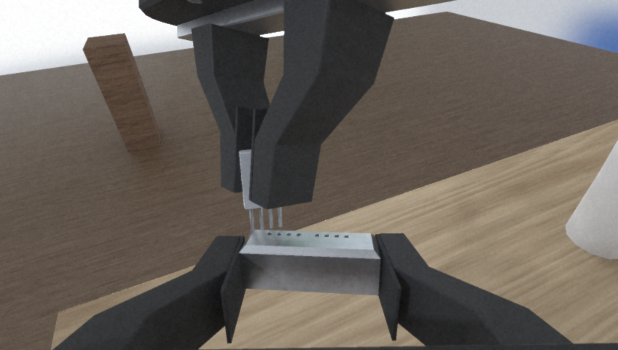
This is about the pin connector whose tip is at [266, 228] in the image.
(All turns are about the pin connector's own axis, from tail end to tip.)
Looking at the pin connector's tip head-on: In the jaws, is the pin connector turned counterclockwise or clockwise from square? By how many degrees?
26.1 degrees counterclockwise

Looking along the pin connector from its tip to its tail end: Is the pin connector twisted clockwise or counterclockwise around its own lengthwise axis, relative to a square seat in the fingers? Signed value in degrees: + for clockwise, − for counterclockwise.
-26.1

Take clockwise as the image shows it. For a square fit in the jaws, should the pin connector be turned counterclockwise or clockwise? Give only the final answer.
Counterclockwise

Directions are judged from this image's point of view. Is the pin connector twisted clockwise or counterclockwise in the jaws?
Clockwise
